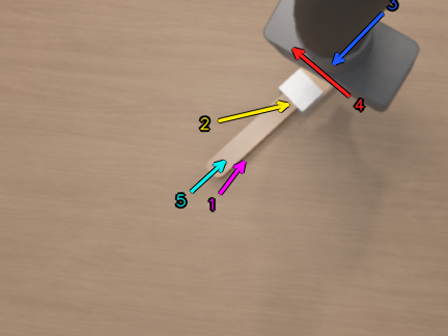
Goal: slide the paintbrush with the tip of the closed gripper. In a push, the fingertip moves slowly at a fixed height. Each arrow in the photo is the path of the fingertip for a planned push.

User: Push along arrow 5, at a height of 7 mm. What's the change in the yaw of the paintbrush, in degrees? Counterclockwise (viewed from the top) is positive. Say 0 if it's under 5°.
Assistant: 0
